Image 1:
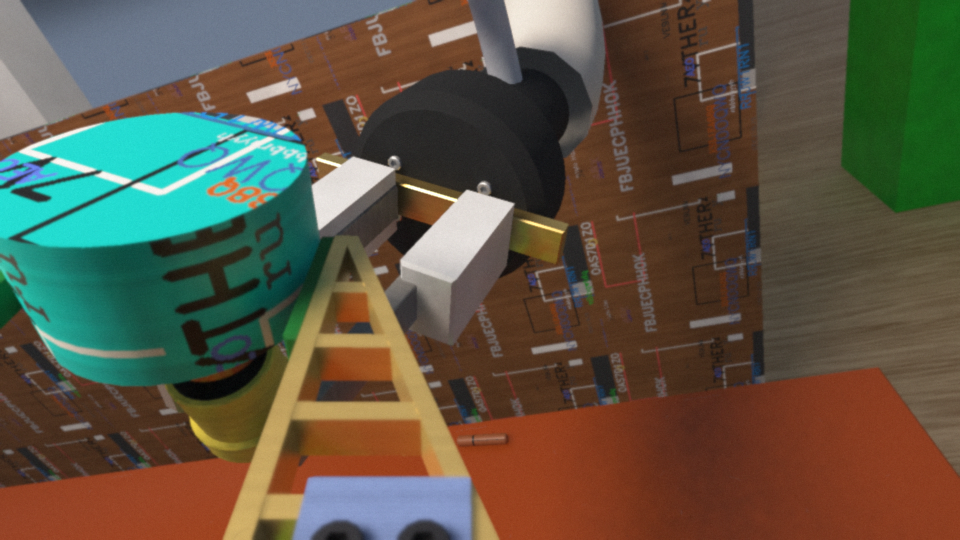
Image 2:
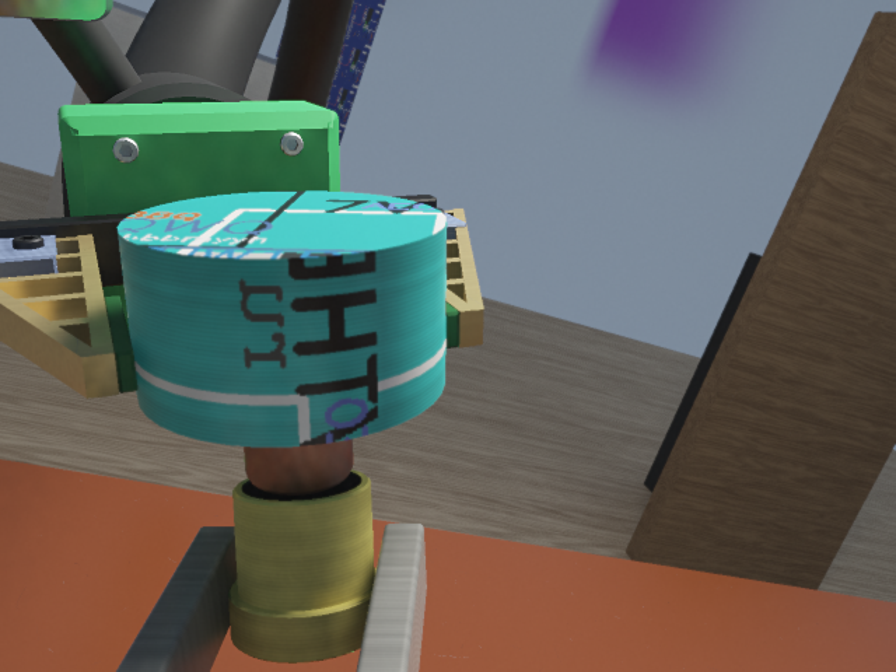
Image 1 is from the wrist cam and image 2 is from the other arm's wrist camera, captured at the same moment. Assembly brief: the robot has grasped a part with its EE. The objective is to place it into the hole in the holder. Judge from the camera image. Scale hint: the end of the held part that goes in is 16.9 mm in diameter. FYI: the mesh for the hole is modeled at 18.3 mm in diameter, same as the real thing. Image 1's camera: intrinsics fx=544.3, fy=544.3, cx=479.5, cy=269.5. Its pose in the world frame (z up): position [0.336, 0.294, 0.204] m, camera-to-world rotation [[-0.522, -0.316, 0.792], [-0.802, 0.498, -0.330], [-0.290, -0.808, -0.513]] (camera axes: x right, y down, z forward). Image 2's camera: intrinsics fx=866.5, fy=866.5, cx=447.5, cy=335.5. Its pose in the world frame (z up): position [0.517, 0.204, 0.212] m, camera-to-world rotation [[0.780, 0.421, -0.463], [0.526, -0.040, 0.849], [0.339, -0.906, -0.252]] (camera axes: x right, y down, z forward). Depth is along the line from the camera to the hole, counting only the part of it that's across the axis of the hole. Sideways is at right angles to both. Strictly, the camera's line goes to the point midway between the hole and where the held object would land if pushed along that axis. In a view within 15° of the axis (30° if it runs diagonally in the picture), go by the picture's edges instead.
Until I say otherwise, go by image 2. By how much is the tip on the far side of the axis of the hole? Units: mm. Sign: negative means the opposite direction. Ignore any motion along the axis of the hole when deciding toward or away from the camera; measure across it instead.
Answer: 0

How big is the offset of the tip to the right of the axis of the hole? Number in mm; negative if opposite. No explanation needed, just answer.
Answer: 0

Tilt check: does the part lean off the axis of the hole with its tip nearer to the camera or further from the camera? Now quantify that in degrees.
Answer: 13° further
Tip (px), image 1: [217, 351]
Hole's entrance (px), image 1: [219, 357]
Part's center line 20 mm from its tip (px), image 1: [189, 270]
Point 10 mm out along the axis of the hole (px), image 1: [199, 329]
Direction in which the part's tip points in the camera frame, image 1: [-0.04, 0.81, 0.59]
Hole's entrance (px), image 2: [302, 483]
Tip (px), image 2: [300, 469]
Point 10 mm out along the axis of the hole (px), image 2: [299, 421]
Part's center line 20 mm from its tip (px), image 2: [294, 351]
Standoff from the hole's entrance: 2 mm
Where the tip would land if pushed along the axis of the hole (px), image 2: [300, 483]
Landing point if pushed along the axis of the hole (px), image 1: [221, 357]

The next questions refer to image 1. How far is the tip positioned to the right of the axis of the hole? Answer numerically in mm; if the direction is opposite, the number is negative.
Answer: 0

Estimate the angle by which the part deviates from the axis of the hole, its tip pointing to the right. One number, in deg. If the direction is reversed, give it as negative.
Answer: -11

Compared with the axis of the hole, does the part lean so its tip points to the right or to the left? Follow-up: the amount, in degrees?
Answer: 11° left
